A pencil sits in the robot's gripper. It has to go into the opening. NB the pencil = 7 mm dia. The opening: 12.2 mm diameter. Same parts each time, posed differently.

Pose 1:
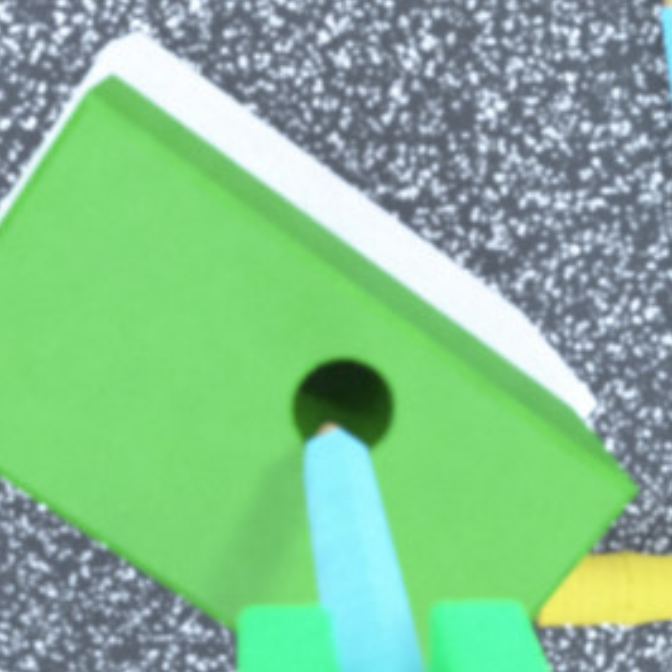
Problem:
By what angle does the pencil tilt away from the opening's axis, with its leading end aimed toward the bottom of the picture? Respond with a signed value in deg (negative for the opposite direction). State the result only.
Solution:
0

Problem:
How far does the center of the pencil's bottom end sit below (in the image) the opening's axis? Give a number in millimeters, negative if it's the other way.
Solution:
0.1

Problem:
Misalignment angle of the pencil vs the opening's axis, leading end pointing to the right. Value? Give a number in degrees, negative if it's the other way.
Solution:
0

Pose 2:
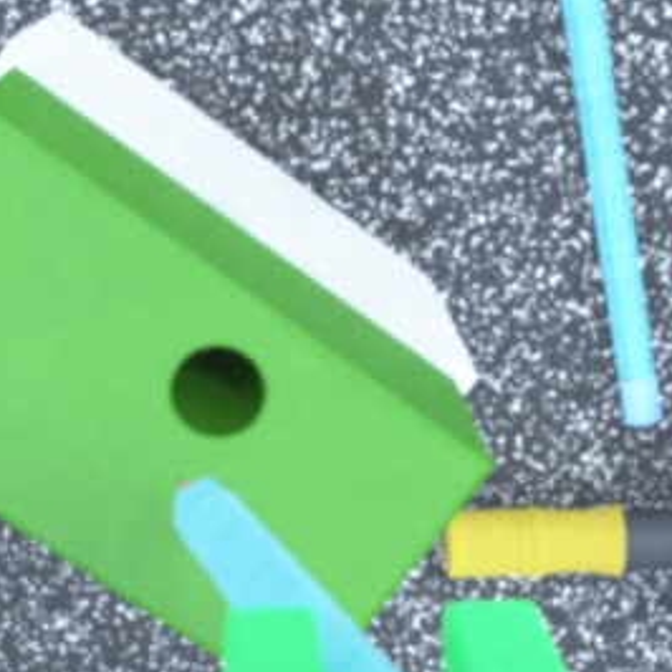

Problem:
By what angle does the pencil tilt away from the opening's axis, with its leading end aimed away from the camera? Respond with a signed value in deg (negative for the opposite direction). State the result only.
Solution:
8

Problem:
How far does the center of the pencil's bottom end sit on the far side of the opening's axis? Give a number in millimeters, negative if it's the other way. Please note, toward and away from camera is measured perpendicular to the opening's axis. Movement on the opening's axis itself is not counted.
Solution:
3.8

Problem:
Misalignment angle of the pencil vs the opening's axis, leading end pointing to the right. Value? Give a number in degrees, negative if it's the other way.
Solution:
-10

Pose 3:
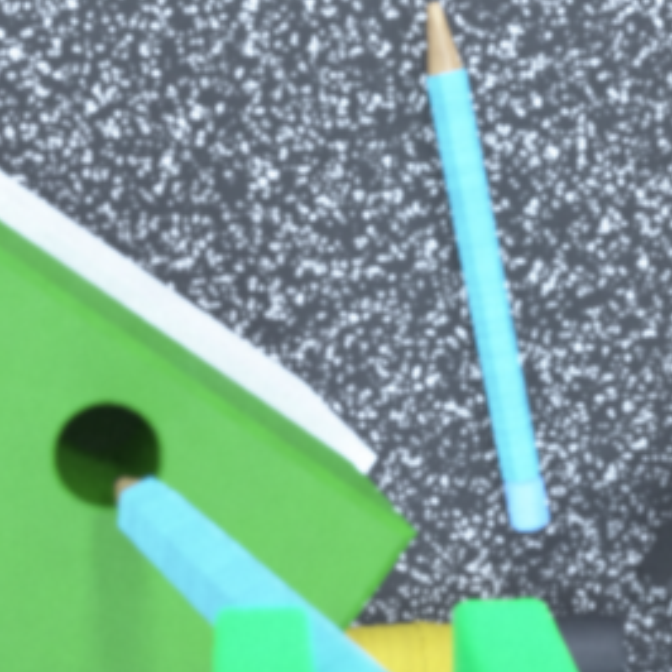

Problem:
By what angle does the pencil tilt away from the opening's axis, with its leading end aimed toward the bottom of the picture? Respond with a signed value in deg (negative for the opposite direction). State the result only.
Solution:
0

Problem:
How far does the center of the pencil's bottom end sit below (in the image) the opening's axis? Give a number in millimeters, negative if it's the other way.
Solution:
2.9

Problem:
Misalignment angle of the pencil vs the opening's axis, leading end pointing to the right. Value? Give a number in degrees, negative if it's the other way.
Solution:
-9

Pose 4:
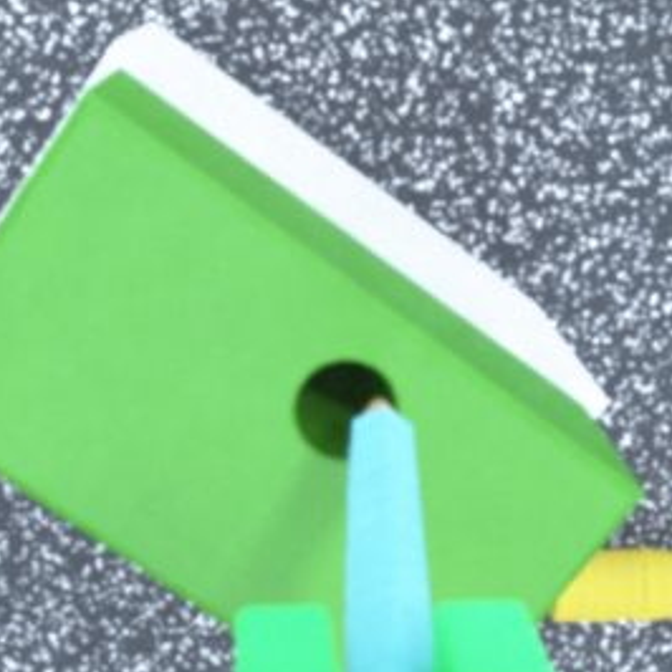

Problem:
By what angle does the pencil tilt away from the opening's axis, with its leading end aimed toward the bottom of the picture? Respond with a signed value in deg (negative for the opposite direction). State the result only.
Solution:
-1

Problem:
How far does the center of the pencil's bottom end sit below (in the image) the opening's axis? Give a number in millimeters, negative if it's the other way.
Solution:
-2.8

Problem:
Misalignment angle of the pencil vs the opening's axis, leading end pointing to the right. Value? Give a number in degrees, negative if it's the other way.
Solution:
2

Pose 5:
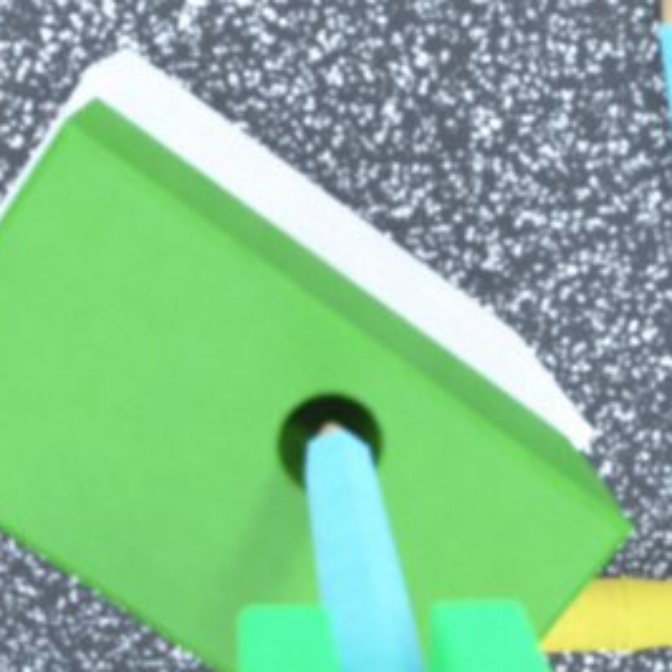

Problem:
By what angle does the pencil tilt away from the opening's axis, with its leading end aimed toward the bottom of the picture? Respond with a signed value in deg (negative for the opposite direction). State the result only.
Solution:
0

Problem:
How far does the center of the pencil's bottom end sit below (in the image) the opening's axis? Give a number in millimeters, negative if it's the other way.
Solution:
-2.5

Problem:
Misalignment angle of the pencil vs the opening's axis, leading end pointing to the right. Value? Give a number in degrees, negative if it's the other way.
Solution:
0

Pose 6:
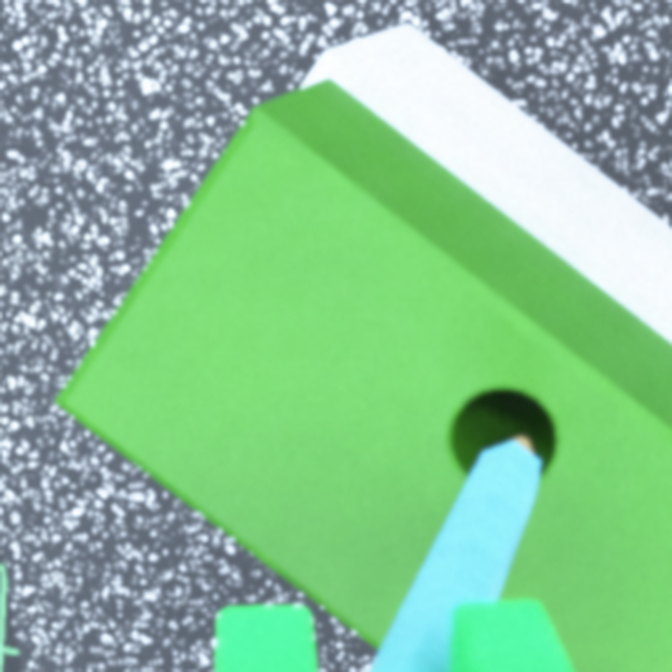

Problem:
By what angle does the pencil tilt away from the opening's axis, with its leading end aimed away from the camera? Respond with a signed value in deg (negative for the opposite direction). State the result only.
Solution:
2

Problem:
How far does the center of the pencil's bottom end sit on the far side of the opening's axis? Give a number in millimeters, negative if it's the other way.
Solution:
-1.4

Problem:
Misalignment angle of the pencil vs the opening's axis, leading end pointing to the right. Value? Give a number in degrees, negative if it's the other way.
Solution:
1

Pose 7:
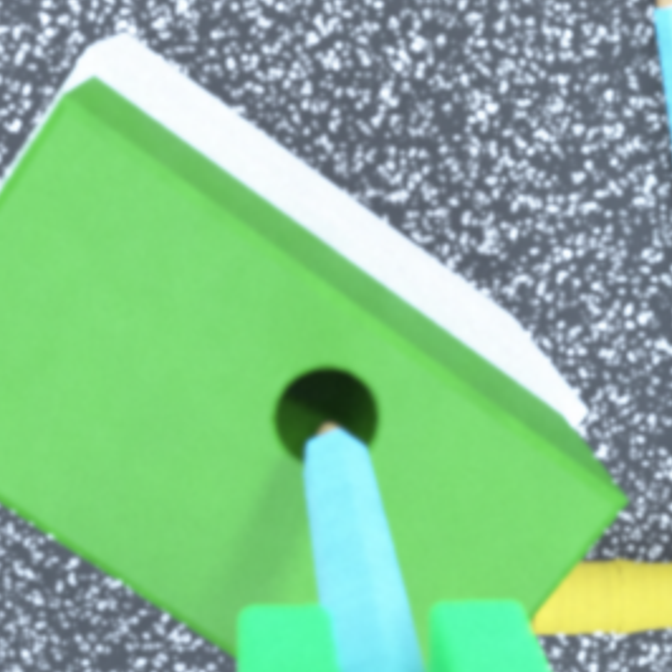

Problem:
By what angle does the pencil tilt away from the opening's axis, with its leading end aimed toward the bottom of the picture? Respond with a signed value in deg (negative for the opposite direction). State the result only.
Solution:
0

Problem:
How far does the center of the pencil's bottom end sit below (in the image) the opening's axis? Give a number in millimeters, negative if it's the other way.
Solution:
0.0

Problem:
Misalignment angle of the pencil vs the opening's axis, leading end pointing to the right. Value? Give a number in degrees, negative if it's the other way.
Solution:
0
